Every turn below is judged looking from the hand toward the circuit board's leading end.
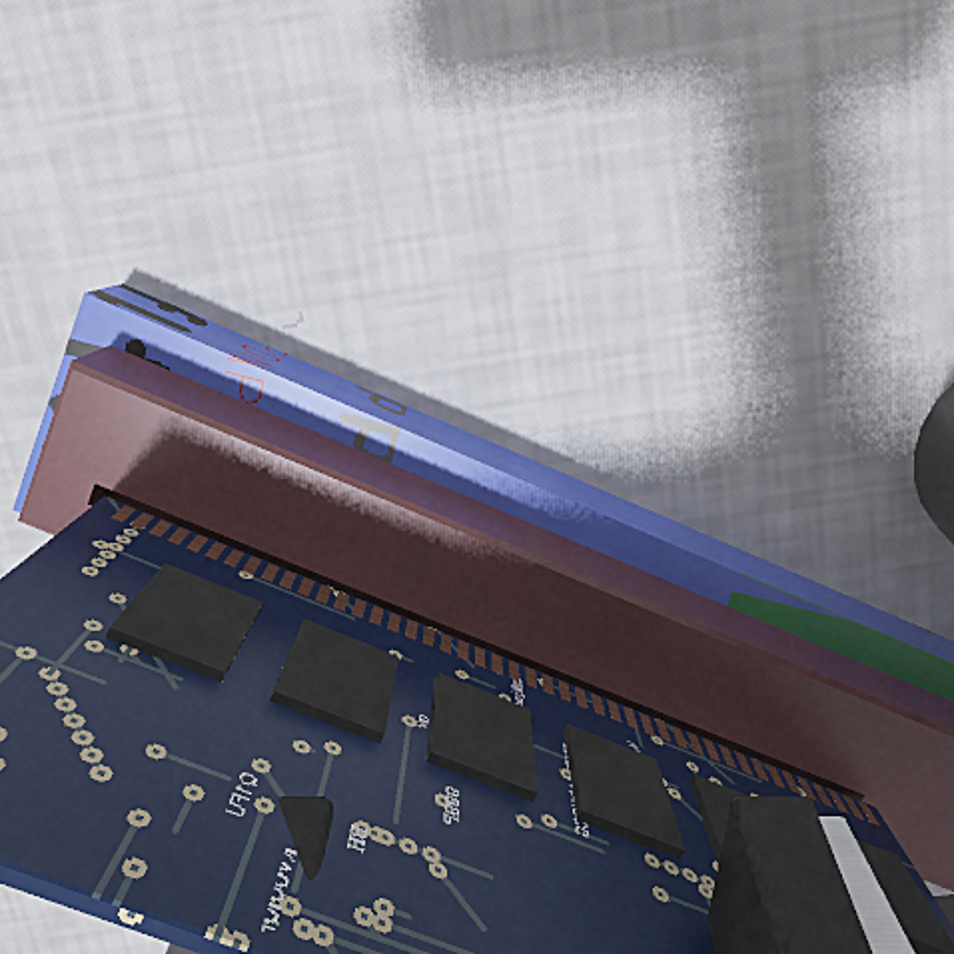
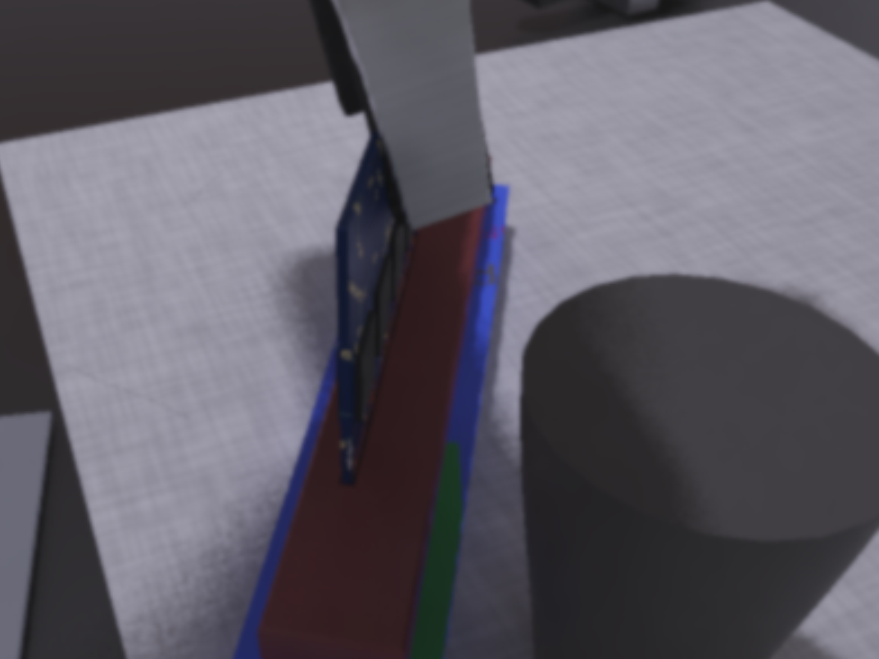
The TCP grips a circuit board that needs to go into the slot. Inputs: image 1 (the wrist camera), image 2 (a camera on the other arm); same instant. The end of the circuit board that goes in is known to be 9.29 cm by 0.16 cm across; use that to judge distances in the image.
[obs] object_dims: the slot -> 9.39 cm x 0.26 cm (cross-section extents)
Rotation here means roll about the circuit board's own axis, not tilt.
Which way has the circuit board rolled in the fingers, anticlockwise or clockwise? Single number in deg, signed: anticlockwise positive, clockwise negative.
-24
